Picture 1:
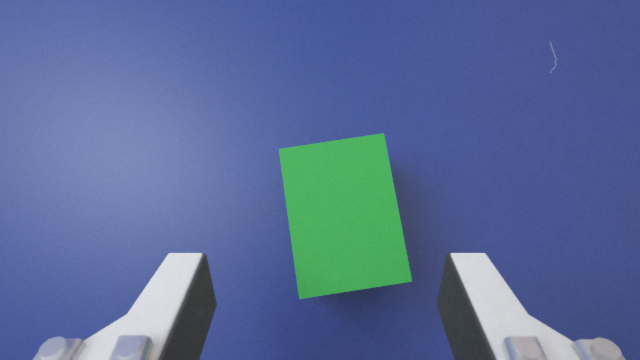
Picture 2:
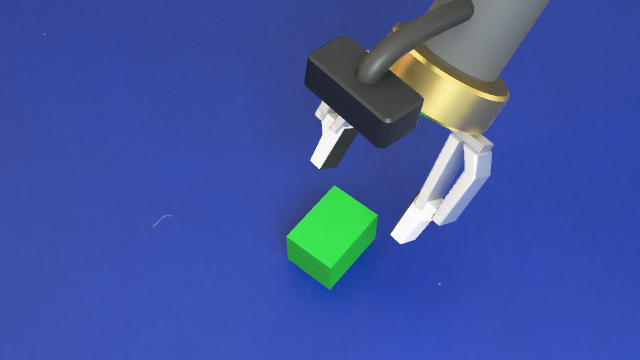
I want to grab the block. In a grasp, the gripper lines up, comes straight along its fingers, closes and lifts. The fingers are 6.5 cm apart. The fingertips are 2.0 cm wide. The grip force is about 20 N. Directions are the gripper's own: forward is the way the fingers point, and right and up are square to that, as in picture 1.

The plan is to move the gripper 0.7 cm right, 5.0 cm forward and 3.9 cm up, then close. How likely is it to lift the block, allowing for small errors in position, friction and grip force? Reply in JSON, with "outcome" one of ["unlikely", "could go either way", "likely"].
{"outcome": "unlikely"}
